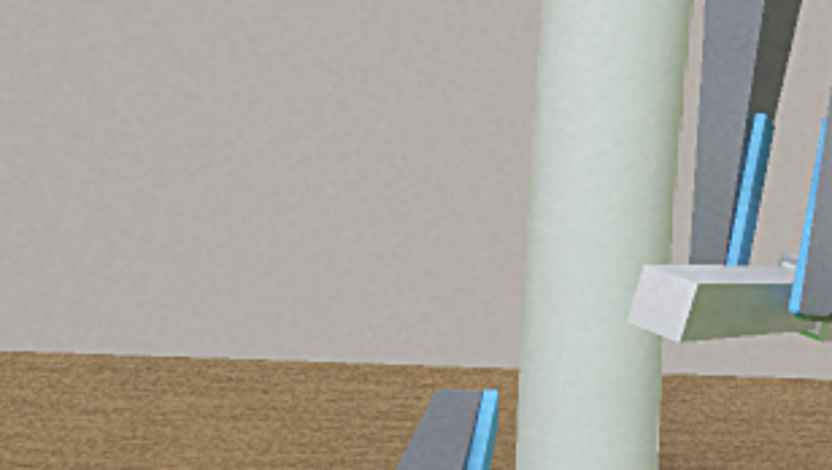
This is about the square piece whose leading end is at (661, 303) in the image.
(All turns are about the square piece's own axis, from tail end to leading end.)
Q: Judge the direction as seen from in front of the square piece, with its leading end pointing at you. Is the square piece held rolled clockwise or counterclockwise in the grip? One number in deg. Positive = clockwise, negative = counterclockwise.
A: 13

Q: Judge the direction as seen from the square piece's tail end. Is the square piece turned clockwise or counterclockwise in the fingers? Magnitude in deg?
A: Counterclockwise, 13°

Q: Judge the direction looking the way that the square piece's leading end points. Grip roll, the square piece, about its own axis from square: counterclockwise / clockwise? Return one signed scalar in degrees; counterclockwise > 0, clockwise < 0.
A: 13

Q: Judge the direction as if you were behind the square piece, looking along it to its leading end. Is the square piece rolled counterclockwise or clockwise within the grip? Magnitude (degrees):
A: Counterclockwise, 13°
